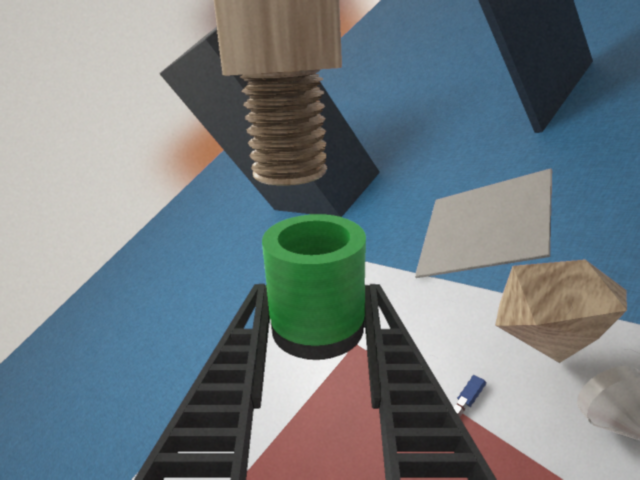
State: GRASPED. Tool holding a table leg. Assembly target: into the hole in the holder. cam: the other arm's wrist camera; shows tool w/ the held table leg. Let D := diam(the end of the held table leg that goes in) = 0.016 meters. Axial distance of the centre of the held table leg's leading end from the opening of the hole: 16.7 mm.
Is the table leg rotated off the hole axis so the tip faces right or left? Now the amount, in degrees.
1 degree right
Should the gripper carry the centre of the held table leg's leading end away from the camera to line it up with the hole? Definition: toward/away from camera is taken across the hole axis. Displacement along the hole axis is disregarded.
yes
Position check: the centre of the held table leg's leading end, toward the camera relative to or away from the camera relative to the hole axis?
toward
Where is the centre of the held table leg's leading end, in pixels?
(290, 173)
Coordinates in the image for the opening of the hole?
(313, 236)
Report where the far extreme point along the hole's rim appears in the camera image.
(312, 220)
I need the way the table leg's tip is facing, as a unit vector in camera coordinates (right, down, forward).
[0.05, 0.89, 0.45]
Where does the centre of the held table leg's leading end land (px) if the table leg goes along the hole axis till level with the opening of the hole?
(294, 242)
